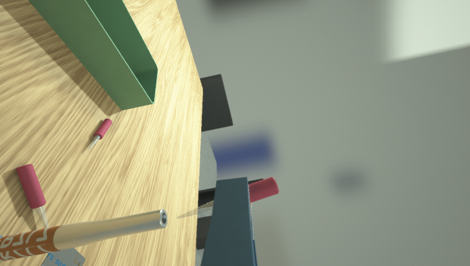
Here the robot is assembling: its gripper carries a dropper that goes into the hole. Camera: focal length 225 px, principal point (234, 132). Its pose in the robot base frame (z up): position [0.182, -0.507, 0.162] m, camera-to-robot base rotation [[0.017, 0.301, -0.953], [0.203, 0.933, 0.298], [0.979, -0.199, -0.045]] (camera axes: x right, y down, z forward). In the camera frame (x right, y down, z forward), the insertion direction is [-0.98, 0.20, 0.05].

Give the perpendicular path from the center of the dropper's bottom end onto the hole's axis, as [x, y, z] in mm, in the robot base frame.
[-0.1, -1.3, 0.0]

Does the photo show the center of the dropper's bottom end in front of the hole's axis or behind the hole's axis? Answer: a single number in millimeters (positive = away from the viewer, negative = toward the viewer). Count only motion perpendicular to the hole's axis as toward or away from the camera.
0.7

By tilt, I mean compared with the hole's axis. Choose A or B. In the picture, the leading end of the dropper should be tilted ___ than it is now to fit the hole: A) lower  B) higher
B

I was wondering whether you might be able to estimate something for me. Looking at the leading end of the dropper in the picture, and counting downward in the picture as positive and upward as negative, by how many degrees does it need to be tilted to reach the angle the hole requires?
-7.5°

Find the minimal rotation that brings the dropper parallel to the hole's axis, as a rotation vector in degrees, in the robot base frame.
[-6, 5, 0]
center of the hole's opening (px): (164, 218)
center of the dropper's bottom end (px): (177, 217)
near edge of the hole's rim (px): (161, 218)
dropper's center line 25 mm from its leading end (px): (214, 205)
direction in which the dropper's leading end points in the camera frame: [-0.95, 0.32, -0.01]
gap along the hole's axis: 8.1 mm
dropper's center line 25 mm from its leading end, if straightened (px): (215, 210)
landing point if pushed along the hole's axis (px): (164, 220)
